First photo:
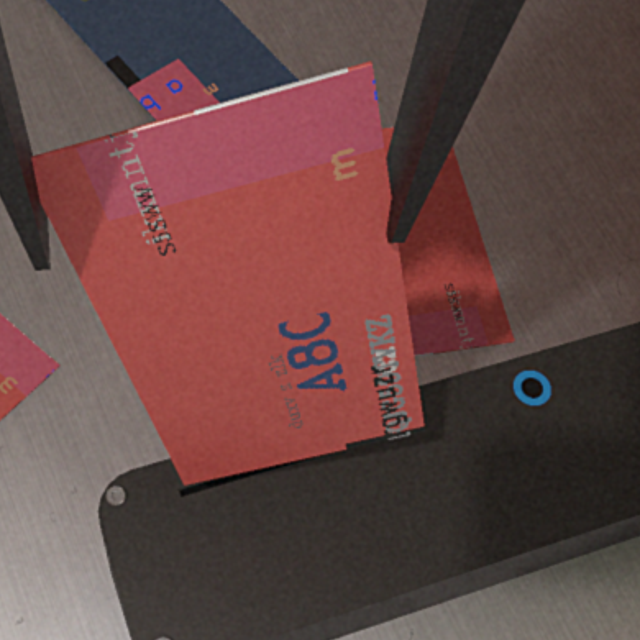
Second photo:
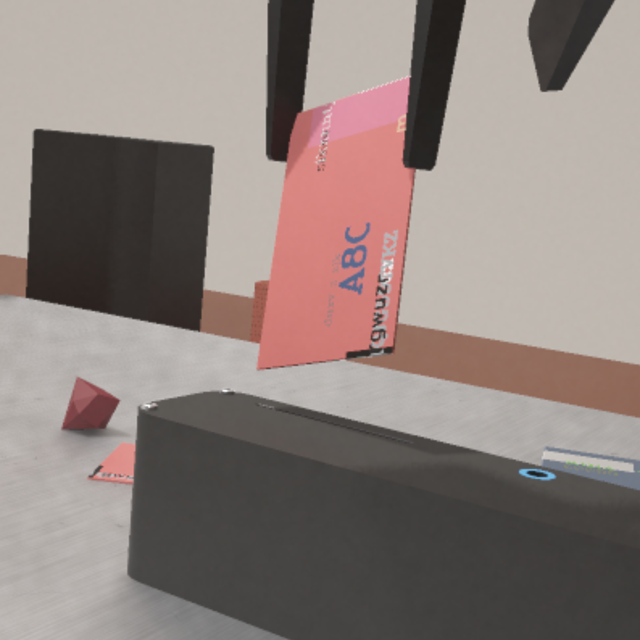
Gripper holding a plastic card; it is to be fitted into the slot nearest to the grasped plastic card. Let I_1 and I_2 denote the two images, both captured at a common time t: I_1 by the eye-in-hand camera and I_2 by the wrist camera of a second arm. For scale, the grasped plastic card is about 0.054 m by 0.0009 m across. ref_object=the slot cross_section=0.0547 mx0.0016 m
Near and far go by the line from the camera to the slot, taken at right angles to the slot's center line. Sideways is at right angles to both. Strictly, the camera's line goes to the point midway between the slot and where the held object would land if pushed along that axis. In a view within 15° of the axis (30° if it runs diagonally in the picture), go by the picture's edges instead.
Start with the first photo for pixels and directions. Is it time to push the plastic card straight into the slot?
Not yet. Swing the plastic card's rear end 23.4° right and 9.9° toward the camera, pivoting on its tip. Twist it 12.3° counterclockwise, as seen from its rear end. Move the plastic card 2.6 mm left and 5.6 mm away from the camera. Then guide it straight in.
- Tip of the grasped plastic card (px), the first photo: [302, 457]
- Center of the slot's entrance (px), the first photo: [289, 460]
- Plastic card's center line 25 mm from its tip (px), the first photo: [278, 383]
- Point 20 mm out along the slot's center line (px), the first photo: [300, 429]
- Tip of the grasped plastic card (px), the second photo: [321, 362]
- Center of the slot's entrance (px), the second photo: [330, 422]
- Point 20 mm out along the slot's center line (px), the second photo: [337, 356]
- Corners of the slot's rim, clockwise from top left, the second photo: [257, 404], [260, 404], [410, 441], [407, 442]
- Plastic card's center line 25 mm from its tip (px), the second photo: [332, 281]
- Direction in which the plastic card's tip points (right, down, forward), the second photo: [-0.13, 0.96, -0.24]
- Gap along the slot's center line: 18.5 mm
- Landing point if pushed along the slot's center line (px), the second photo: [315, 424]
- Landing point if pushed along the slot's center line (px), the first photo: [291, 484]
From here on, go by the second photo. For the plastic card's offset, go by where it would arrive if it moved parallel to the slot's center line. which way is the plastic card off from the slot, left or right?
left
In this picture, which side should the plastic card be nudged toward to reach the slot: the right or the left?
It should be nudged toward the right.
